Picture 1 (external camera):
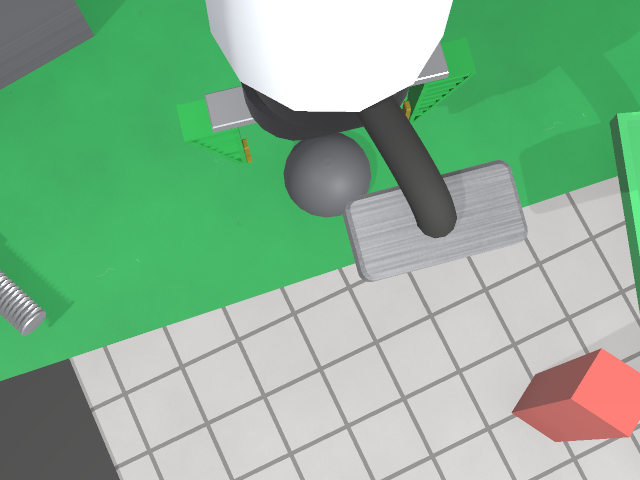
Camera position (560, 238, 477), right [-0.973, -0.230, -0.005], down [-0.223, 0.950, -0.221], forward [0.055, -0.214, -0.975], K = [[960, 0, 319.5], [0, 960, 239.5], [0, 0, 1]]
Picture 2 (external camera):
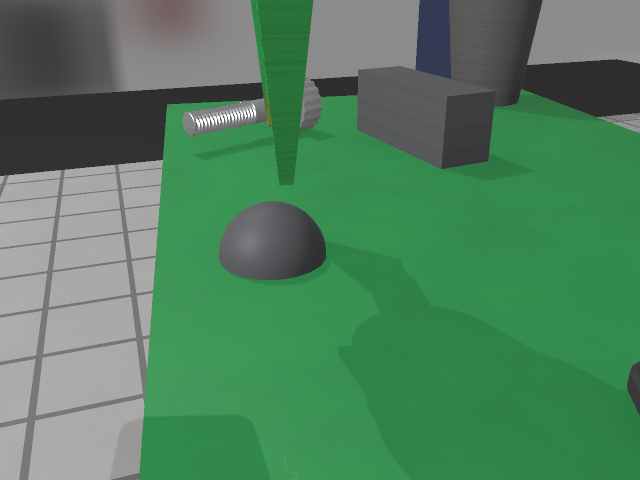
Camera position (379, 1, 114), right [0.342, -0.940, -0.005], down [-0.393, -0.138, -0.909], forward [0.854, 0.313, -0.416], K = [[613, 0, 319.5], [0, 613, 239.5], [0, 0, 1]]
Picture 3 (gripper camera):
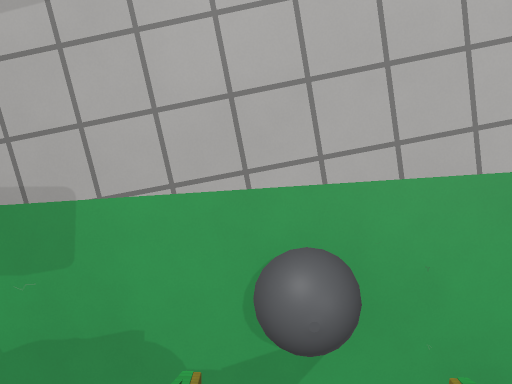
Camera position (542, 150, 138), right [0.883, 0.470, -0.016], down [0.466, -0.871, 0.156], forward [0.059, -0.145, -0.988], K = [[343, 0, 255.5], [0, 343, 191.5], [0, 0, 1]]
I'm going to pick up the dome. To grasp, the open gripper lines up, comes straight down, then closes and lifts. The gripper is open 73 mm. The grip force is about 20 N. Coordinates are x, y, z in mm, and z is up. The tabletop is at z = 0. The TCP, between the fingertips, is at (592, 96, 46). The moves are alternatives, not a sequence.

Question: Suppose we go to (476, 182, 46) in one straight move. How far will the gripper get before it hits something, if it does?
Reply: About 122 mm

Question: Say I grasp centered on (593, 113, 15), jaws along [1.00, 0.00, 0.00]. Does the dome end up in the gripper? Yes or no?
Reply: No
